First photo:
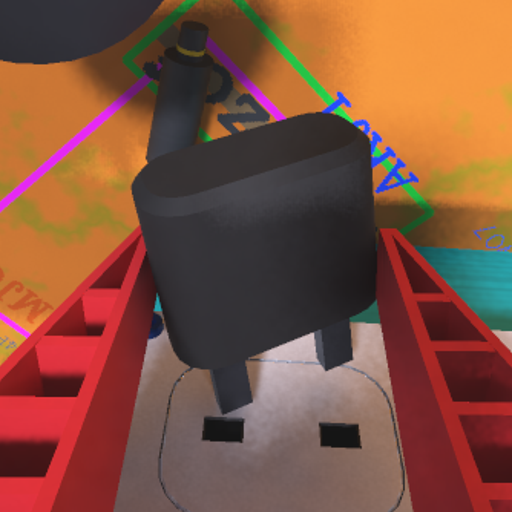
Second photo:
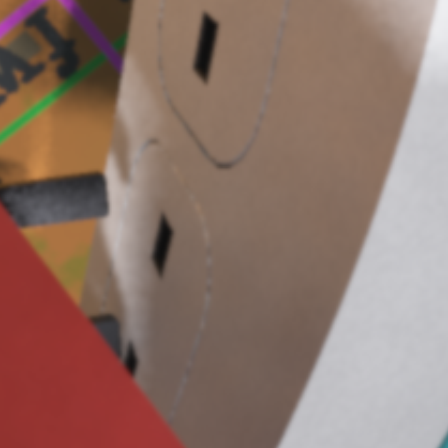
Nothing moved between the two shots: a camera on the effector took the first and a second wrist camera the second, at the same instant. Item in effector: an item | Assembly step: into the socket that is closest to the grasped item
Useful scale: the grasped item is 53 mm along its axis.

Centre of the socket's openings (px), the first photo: (281, 432)
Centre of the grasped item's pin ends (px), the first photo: (286, 381)
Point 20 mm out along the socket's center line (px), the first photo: (290, 354)
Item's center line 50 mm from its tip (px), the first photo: (253, 165)
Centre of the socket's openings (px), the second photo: (145, 310)
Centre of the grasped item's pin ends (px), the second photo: (113, 266)
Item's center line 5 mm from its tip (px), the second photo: (79, 270)
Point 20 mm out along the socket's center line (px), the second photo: (3, 310)
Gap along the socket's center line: 2.6 mm
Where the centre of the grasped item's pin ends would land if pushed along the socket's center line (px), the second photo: (129, 266)
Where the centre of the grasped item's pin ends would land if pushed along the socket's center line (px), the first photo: (285, 390)
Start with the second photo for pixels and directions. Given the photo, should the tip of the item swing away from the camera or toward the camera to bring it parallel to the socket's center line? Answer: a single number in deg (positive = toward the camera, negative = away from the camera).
-7
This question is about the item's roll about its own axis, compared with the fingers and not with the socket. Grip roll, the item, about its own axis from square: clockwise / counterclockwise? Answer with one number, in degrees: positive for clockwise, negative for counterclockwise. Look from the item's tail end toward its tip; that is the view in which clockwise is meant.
-23
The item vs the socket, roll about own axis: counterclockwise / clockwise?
Counterclockwise
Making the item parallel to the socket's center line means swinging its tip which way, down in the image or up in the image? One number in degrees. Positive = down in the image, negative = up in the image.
9
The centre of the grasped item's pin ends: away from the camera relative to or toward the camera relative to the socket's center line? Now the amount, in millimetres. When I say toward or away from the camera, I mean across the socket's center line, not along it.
Away, 7.4 mm
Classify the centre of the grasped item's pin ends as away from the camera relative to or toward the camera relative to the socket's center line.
Away
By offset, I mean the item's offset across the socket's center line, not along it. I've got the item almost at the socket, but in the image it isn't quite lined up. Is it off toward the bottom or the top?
top
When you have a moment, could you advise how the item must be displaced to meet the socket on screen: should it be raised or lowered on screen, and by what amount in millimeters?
Lowered, 6.4 mm
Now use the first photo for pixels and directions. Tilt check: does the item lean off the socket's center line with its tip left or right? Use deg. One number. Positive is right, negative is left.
11
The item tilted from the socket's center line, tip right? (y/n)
Yes
